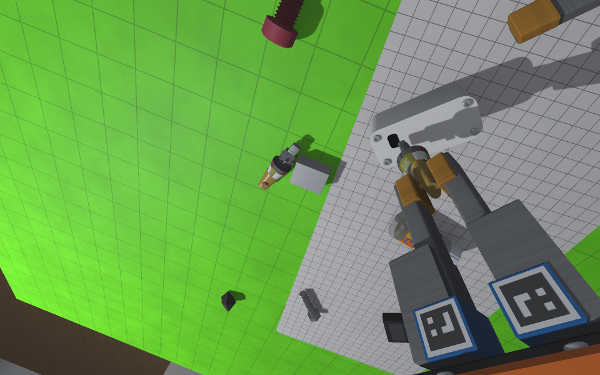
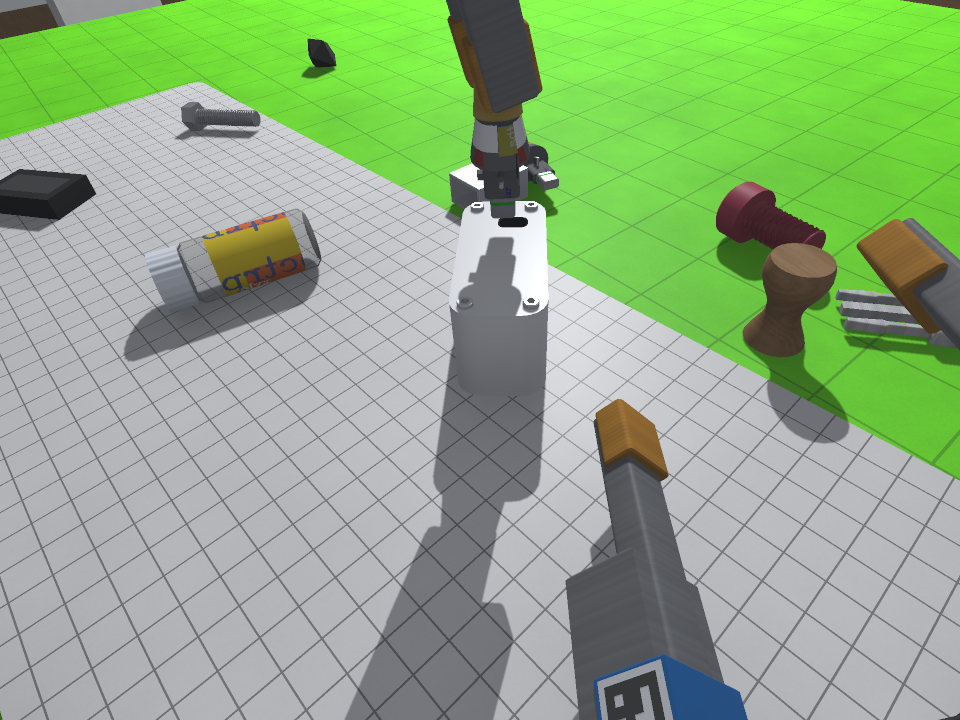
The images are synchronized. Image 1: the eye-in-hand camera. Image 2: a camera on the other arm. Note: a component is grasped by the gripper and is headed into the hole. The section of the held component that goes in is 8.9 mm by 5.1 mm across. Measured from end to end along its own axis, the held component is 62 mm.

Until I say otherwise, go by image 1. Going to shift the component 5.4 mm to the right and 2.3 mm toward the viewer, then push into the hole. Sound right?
No. That move goes the wrong way. Tilt the component's back end 10 deg to the left, pivoting on its tip. Move the component 5.4 mm to the left and 2.3 mm toward the viewer. Then slide it straight in.
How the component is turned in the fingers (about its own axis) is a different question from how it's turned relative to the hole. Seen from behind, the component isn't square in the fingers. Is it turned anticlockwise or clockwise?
clockwise
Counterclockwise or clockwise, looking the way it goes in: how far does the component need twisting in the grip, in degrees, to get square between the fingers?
counterclockwise, 16 degrees
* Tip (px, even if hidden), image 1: (402, 146)
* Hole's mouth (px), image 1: (393, 141)
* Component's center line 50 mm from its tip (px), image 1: (426, 179)
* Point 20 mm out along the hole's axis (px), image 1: (395, 153)
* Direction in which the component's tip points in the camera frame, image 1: [0.06, -0.48, 0.88]
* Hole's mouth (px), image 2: (512, 222)
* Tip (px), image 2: (503, 213)
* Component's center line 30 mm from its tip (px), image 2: (499, 140)
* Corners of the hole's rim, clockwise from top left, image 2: (499, 218), (526, 217), (526, 226), (499, 226)
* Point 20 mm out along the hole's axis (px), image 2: (512, 172)
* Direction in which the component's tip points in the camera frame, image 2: [0.08, 0.59, 0.80]
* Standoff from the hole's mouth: 6.5 mm
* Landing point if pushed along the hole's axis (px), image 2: (503, 229)
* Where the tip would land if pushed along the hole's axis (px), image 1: (402, 142)
